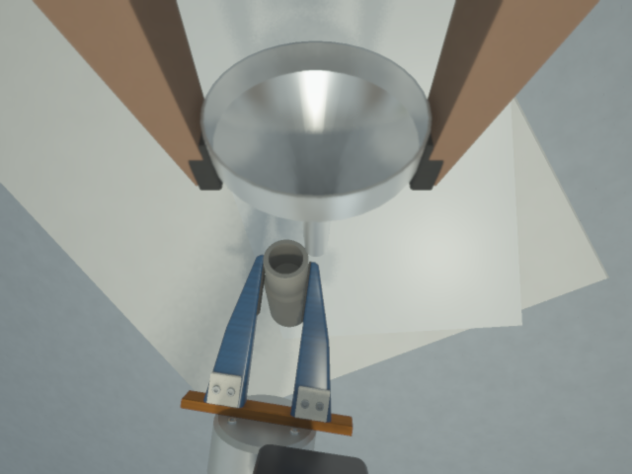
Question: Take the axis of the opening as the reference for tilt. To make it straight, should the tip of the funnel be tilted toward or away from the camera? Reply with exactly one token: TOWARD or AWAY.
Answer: TOWARD

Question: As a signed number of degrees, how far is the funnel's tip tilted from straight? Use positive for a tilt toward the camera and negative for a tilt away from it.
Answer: -1.7°

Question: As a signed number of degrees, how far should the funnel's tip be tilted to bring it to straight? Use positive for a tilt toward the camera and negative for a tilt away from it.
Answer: +1.7°

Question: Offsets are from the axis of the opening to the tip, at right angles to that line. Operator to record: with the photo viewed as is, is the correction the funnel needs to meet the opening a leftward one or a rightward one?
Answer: Leftward

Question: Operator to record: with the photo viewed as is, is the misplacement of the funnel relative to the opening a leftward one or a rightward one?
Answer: Rightward

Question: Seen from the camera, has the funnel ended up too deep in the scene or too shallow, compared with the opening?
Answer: Too shallow

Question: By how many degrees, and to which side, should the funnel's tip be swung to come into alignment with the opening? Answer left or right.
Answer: 1.9 degrees, left

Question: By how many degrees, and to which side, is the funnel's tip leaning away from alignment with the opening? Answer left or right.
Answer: 1.9 degrees, right

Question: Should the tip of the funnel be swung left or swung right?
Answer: It should be swung left.
